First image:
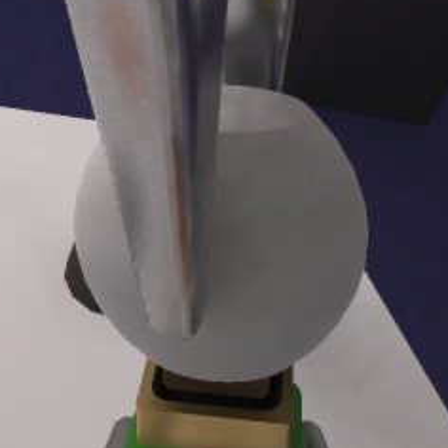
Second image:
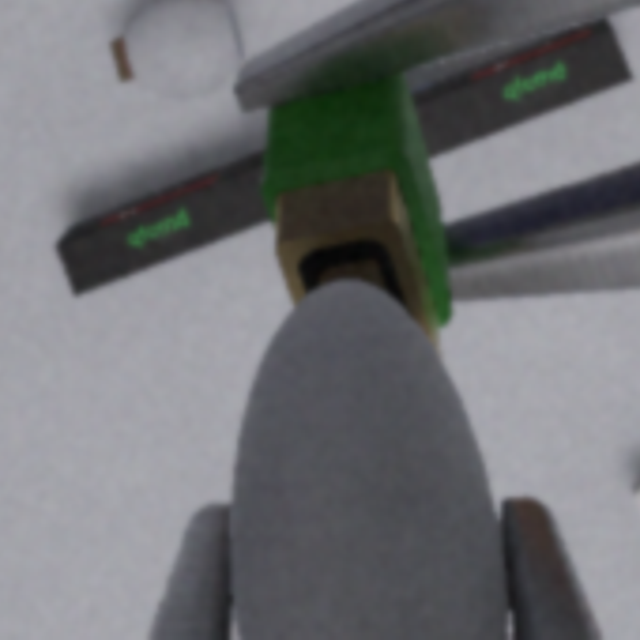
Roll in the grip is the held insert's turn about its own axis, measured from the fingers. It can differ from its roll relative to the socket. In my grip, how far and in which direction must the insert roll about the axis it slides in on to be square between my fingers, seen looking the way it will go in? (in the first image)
13° clockwise
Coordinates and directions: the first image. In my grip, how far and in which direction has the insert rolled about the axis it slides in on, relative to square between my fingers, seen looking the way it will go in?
13° counterclockwise
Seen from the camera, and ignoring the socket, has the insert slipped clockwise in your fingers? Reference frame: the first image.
No
